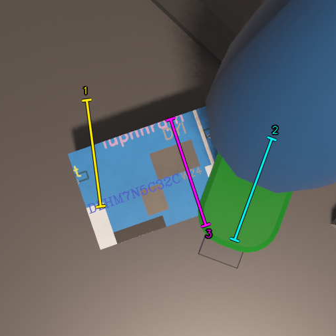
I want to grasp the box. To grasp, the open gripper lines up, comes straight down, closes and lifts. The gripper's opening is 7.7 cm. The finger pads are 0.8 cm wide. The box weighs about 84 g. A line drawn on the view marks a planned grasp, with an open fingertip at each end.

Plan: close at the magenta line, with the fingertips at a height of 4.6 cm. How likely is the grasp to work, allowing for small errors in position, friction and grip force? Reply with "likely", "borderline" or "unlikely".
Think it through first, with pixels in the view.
Open fingertips: (170, 119) and (205, 225)
Way in: clear.
Between the pads: nothing. They close 0.5 cm short of it.
Answer: unlikely
